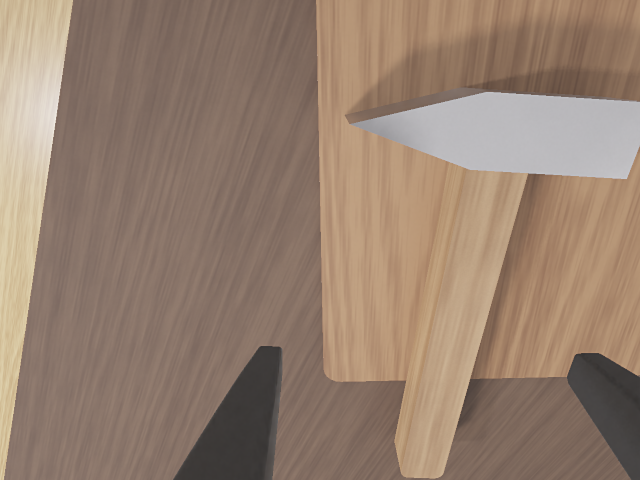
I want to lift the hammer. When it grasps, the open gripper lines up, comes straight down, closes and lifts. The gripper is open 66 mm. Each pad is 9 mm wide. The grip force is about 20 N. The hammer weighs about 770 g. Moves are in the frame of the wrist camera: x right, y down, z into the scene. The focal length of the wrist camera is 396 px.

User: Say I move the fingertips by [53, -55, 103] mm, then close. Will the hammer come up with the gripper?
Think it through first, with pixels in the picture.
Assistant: Open fingertips: [410, 183] and [545, 187]
Their height above the table: 8 mm
Way in: clear.
The fingers overlap it by 15 mm from their tips.
Width at the pads: 27 mm
Once gripped, the pads press on it head-on.
Weight: about 770 g
Center of mass: [500, 156], 17 mm horizontally from the middle of where it's gripped
The pads can hold that.
Answer: Yes

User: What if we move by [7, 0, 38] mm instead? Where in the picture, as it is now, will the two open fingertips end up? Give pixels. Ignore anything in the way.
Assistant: [314, 324] and [516, 328]

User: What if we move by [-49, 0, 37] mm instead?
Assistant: [140, 324] and [346, 329]

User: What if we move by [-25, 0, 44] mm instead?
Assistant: [221, 320] and [415, 324]

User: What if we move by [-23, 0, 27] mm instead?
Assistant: [212, 332] and [435, 337]

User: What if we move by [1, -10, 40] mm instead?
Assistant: [298, 291] and [497, 296]
